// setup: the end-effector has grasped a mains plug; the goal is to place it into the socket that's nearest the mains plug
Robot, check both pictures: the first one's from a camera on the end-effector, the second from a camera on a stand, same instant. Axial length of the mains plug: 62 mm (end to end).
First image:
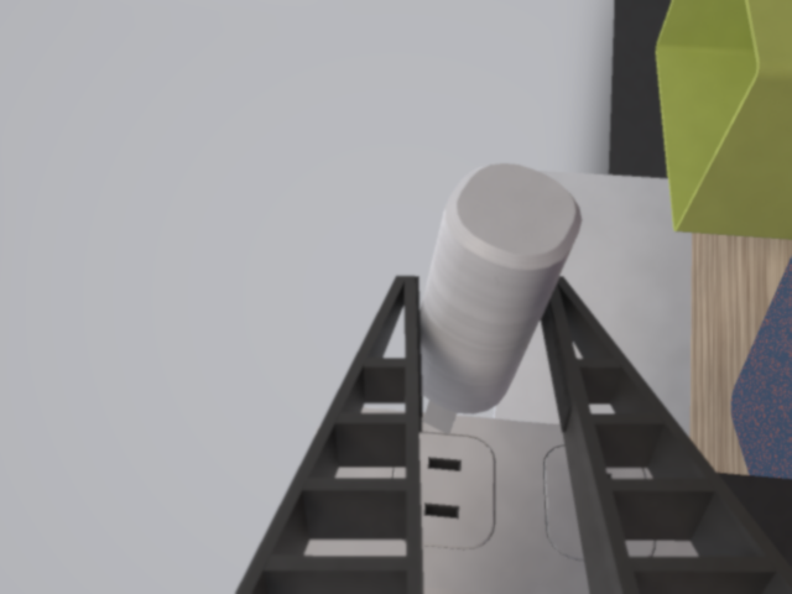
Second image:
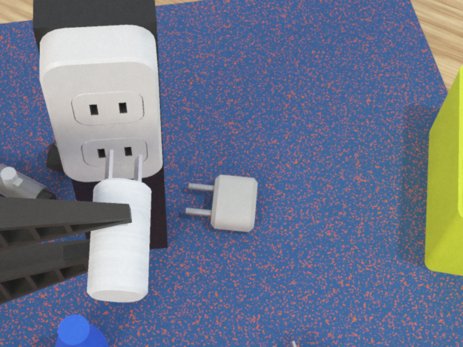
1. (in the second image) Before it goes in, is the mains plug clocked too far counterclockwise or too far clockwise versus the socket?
clockwise
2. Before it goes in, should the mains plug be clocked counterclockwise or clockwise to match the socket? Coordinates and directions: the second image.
counterclockwise
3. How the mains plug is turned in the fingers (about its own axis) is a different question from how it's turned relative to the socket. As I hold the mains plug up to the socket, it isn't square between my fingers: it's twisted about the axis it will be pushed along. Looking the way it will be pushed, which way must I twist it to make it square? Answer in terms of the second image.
Counterclockwise
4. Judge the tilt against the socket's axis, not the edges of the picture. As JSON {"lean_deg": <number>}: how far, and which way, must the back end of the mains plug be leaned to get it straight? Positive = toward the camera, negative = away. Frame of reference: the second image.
{"lean_deg": 7}
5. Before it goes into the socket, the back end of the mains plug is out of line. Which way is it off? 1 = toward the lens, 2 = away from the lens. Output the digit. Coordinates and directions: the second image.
2
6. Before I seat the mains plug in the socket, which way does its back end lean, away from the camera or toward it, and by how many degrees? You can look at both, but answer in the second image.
Away from the camera, by 7 degrees.
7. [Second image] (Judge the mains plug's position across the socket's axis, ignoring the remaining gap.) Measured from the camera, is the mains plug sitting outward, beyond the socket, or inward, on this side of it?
Inward
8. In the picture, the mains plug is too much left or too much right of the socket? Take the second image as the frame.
Too much right
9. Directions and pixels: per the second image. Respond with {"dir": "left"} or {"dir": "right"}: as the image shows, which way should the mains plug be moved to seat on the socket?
{"dir": "left"}
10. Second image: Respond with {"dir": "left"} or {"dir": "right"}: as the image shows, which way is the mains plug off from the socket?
{"dir": "right"}
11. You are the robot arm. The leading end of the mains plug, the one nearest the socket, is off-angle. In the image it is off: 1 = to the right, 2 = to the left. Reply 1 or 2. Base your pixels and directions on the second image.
1
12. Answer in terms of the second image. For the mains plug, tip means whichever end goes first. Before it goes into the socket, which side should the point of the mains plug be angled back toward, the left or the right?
It should be angled back toward the left.
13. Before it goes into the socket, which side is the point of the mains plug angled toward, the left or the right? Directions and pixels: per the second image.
It's angled toward the right.
